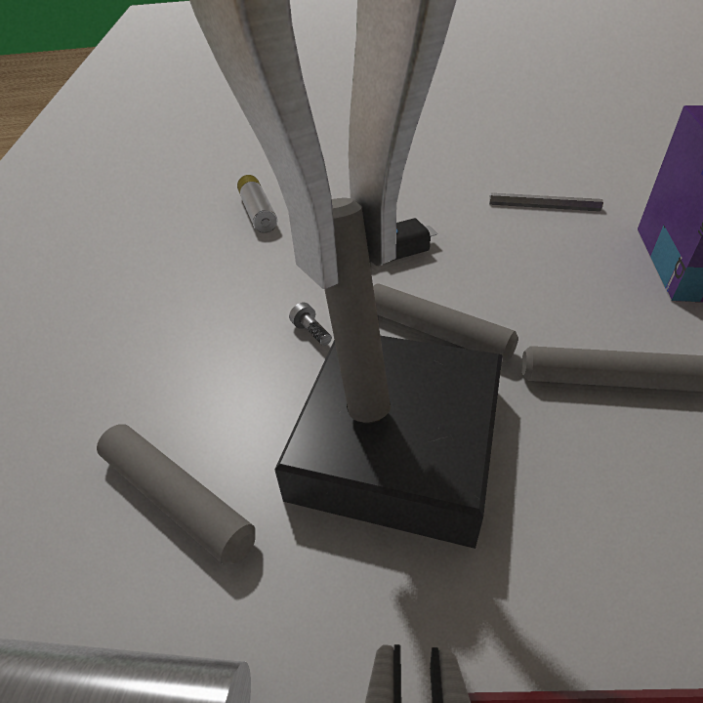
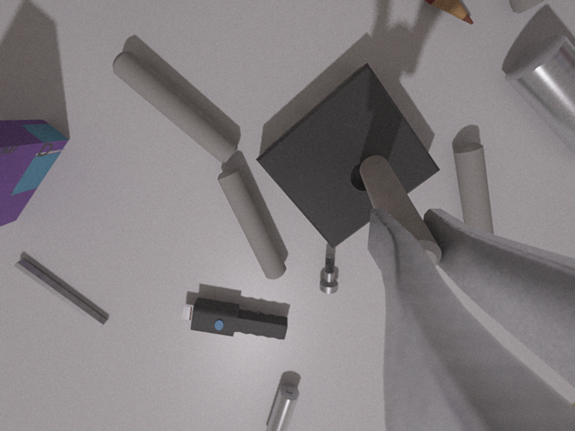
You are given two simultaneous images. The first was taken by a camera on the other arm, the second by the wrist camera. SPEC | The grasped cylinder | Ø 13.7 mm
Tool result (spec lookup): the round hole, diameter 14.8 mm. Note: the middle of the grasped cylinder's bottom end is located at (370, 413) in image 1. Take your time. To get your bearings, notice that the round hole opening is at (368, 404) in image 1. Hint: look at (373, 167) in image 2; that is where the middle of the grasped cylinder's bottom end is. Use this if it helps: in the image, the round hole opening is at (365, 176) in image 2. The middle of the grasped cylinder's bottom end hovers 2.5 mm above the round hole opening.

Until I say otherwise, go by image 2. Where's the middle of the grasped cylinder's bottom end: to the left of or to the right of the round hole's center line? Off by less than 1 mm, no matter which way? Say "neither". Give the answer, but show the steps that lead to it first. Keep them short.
Tip at (373, 167), round hole at (365, 176)
Gap along the axis ≈ 2.5 mm
Pushed straight in, it lands at (372, 166)
Its miss has a component of 5.8 px to the right
Scale that way ≈ 2.01 px/mm
Offset = 5.8 / 2.01 = 2.9 mm
So: Right
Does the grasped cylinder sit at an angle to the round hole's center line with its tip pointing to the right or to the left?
Right
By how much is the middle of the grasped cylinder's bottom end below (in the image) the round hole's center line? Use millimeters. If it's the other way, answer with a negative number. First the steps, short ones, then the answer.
Tip at (373, 167), round hole at (365, 176)
Gap along the axis ≈ 2.5 mm
Pushed straight in, it lands at (372, 166)
Its miss has a component of 10.4 px toward the top of the picture
Scale that way ≈ 2.01 px/mm
Offset = 10.4 / 2.01 = 5.2 mm
So: -5.2
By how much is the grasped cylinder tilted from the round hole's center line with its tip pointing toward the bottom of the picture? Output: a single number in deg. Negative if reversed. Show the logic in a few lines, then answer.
Tip at (373, 167)
30 mm back along its center line: (388, 197)
If it were straight, that would be at (393, 179)
The difference has a component of 18.6 px toward the bottom of the picture
At about 2.47 px/mm, that's 18.6 / 2.47 = 7.5 mm
Its rear end leans asin(7.5 / 30) = 14° that way, so its tip points toward the top of the picture
So: -14
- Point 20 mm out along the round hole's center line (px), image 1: (366, 362)
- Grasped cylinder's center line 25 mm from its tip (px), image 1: (359, 348)
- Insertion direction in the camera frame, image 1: [0.05, 0.72, 0.69]
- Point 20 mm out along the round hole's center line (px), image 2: (376, 185)
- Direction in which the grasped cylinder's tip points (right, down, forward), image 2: [0.04, -0.54, 0.84]
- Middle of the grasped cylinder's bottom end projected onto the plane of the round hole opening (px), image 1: (370, 418)
